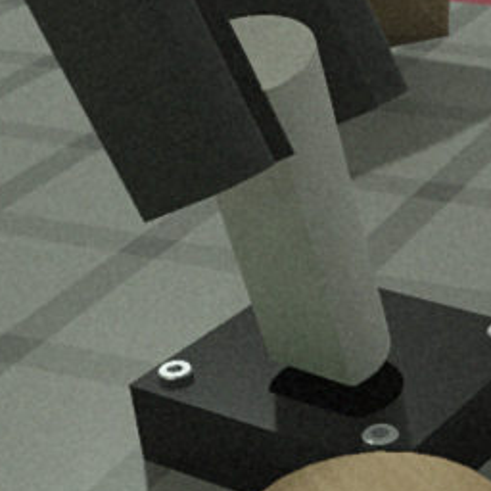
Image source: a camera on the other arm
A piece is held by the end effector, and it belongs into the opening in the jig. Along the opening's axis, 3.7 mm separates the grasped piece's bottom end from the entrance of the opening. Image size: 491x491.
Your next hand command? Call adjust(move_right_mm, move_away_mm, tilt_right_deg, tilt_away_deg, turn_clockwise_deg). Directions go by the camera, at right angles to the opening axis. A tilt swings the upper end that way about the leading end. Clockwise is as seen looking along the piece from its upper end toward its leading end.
adjust(0.4, -5.6, 8, 13, 0)
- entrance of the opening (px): (336, 386)
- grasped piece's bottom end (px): (330, 349)
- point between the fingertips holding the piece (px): (281, 153)
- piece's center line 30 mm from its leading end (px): (287, 205)
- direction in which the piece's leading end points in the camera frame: [0.11, 0.66, 0.74]
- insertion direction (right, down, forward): [0.02, 0.83, 0.56]
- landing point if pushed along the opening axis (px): (332, 369)
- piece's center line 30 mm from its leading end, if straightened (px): (312, 180)
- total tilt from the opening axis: 15°
